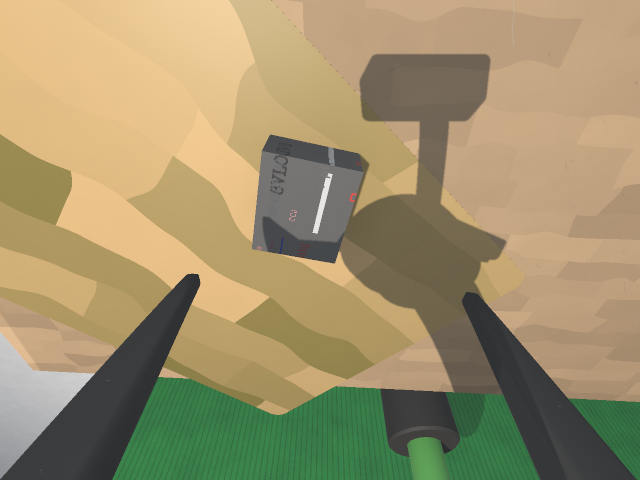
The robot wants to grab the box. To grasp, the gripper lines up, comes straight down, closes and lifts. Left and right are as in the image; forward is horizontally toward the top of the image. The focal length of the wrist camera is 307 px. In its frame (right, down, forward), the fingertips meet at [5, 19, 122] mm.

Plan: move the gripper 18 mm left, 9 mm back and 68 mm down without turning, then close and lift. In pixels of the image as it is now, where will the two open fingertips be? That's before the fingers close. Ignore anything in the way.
[211, 211] and [387, 224]

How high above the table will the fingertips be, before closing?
32 mm

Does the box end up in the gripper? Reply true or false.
false

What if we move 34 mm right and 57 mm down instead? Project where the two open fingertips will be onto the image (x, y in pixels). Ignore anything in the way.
[297, 207] and [488, 221]

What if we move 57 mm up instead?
[120, 440] and [545, 462]
